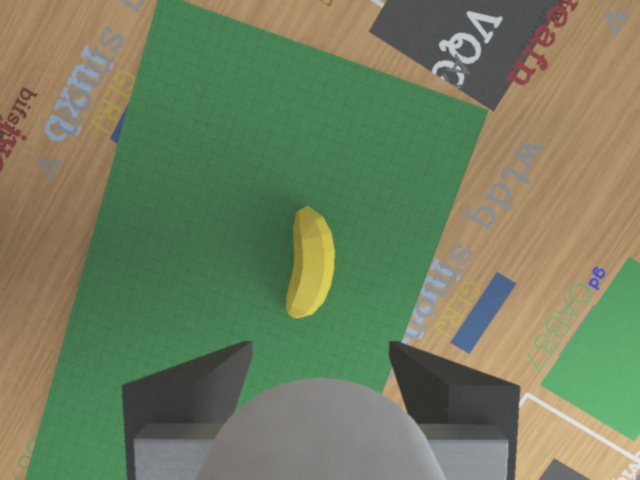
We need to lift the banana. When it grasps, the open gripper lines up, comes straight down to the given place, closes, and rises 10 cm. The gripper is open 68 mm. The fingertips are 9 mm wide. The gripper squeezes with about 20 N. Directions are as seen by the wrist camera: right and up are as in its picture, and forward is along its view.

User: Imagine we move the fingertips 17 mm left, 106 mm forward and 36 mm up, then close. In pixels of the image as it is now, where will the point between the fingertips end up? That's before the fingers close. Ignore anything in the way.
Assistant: (302, 260)

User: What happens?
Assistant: It's held firmly, and lifts cleanly.

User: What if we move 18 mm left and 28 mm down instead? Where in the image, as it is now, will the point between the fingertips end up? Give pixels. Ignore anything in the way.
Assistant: (285, 404)

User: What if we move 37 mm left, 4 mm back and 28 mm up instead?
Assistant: (245, 294)
